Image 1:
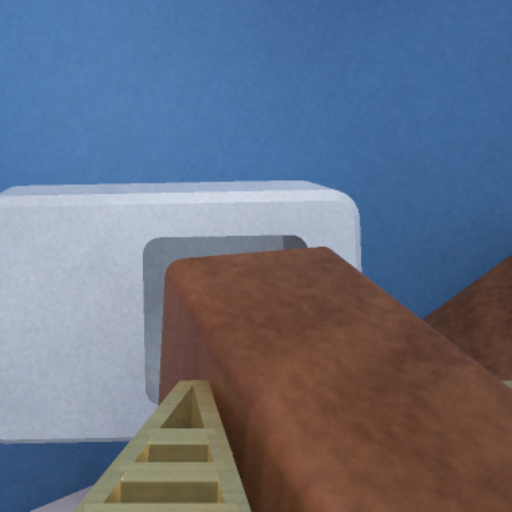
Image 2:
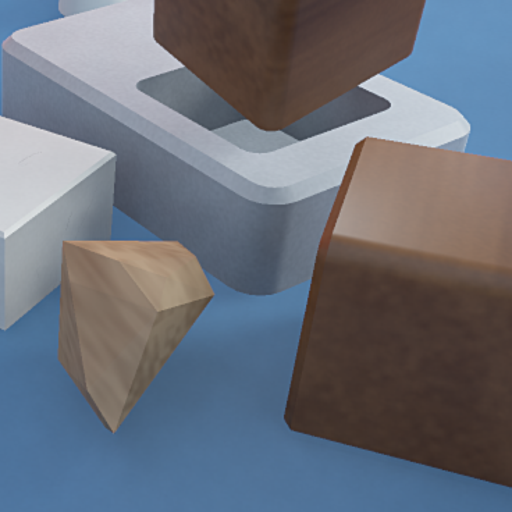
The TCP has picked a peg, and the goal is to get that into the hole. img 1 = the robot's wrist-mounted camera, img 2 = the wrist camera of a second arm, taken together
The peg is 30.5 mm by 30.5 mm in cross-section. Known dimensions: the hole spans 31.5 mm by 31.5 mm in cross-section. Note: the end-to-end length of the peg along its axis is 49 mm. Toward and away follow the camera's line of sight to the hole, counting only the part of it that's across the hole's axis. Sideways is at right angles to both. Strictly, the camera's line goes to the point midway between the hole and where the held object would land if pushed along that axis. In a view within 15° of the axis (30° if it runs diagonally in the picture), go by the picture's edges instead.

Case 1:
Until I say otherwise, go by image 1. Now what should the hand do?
Tilt the peg's back end 3° left and 18° toward the camera, pivoting on its leading end. Move the peg 2 mm left and 1 mm away from the camera. Then slide it straight in.
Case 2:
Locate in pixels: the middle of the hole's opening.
(227, 320)
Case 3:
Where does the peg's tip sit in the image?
(243, 330)
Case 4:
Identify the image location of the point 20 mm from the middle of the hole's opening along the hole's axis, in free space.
(256, 370)
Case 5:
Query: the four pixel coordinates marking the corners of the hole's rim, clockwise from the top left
(142, 237), (308, 234), (313, 403), (145, 406)
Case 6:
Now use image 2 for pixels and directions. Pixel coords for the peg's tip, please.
(278, 47)
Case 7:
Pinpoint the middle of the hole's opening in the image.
(260, 94)
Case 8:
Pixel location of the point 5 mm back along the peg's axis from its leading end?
(282, 22)
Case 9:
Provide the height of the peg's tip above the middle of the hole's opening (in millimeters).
8
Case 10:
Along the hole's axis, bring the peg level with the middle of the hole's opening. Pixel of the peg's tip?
(271, 94)
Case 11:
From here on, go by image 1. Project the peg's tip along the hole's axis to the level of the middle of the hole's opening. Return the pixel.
(232, 312)
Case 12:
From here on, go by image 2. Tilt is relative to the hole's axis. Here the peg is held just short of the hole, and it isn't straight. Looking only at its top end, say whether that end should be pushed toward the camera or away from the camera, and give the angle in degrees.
Away from the camera, 18°
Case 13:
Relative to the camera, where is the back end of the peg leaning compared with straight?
Toward the camera
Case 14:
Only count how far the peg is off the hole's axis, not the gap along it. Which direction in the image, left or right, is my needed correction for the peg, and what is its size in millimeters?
Left, 2 mm
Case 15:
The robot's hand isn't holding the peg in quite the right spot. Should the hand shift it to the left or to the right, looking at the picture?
It should shift it to the left.
